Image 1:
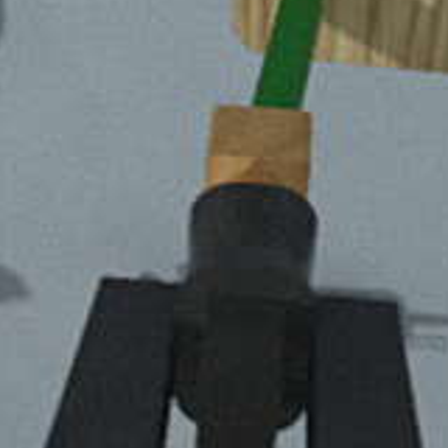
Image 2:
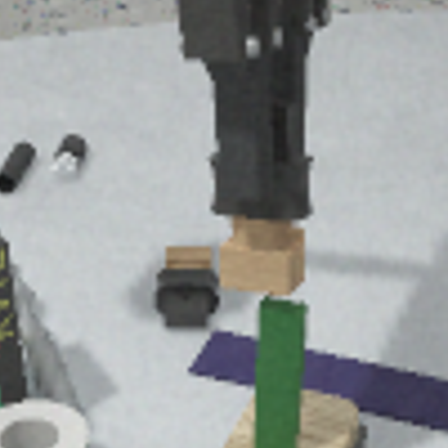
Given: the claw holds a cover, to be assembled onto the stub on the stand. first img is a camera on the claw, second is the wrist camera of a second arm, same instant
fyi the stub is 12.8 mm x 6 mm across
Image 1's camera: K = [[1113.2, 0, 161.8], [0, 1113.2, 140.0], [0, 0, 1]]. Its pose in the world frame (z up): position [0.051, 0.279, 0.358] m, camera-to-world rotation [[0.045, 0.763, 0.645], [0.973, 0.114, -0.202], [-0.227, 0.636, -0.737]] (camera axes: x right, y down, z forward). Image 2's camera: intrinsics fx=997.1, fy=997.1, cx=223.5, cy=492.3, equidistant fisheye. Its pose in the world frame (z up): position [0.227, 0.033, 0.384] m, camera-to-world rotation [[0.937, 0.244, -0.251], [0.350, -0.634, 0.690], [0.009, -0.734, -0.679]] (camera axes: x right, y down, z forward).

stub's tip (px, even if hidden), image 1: [260, 178]
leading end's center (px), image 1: [257, 166]
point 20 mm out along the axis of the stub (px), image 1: [235, 277]
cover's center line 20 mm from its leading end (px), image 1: [250, 260]
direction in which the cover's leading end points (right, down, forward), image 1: [0.12, -0.57, 0.81]
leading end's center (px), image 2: [263, 283]
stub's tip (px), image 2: [283, 302]
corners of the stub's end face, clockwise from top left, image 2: [265, 293], [307, 301], [301, 311], [259, 302]
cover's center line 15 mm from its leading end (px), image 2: [262, 233]
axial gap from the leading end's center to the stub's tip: 4.3 mm
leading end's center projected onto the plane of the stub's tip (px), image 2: [262, 297]
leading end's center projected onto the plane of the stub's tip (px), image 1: [262, 146]
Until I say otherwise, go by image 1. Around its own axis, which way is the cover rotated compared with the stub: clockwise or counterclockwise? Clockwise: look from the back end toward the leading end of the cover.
clockwise
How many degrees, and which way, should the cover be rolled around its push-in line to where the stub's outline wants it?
2° counterclockwise.
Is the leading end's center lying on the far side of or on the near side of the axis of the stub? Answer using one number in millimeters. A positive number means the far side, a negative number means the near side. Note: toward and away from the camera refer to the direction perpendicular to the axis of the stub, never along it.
-6.2
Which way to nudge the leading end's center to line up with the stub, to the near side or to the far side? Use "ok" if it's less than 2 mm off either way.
far side
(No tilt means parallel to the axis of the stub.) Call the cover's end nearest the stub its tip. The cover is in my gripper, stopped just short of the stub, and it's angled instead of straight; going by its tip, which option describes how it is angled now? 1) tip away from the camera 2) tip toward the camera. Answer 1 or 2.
1
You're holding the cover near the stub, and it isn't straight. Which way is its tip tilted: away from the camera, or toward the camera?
away
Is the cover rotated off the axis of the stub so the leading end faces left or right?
left
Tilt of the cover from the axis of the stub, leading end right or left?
left
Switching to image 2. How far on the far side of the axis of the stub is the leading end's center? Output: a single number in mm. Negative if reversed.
+2.1
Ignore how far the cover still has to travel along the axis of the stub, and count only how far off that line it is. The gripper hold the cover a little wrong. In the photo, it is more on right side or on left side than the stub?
Left side
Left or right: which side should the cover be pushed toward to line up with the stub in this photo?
right
